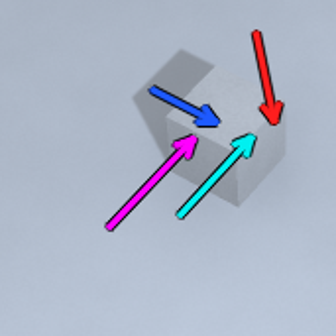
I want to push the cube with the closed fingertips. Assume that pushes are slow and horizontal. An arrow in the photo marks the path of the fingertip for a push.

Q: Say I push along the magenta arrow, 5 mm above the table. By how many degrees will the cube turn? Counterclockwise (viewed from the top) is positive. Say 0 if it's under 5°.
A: -27
